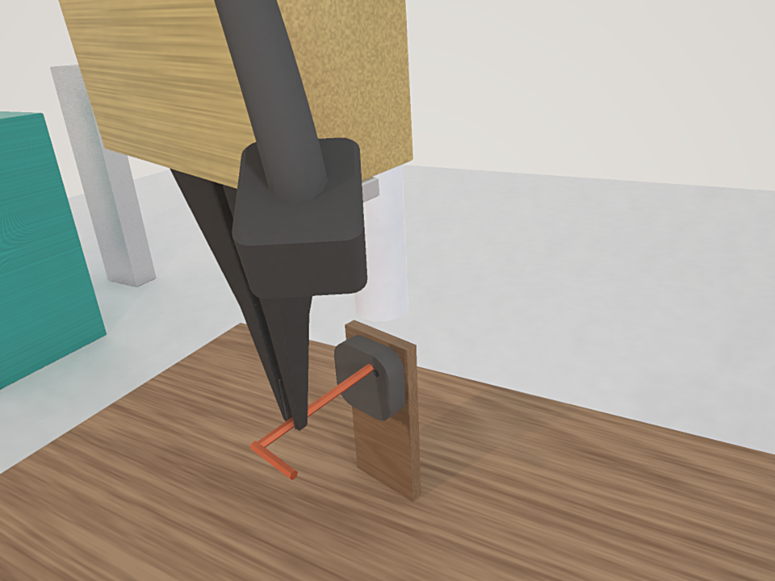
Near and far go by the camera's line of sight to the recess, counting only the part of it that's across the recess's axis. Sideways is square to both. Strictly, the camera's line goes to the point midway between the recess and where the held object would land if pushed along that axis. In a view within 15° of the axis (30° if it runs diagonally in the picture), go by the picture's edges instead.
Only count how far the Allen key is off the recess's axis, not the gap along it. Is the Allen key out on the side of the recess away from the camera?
No
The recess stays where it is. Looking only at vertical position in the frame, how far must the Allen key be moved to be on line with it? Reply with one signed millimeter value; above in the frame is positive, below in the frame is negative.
-4 mm
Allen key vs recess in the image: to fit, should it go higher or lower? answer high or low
low
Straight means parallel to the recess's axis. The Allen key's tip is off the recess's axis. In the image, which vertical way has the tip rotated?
Up
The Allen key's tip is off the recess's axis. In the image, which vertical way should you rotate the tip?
Down
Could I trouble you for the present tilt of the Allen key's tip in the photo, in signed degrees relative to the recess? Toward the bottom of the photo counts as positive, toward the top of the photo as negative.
-3°
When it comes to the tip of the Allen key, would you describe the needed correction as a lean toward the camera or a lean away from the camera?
Away
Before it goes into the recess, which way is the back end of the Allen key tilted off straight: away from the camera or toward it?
The back end is tilted 3° away from the camera.
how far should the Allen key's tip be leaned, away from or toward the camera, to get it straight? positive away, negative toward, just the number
+3°
